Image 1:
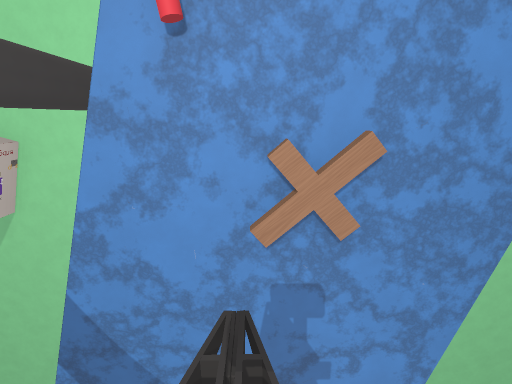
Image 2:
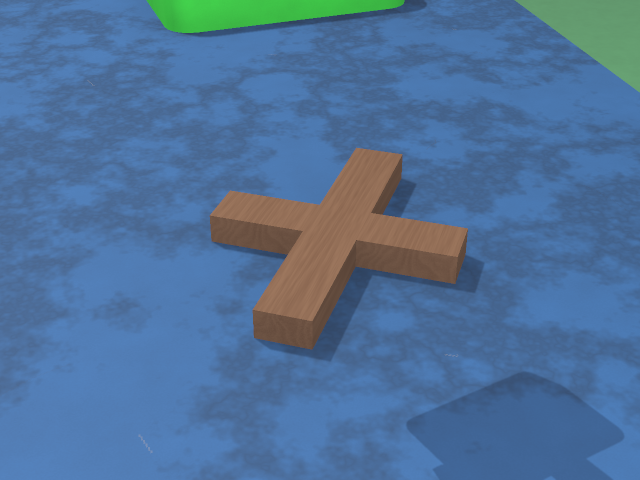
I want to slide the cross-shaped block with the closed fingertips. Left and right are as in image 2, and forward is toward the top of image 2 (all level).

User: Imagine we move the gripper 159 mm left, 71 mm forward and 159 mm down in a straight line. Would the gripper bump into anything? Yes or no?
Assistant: No
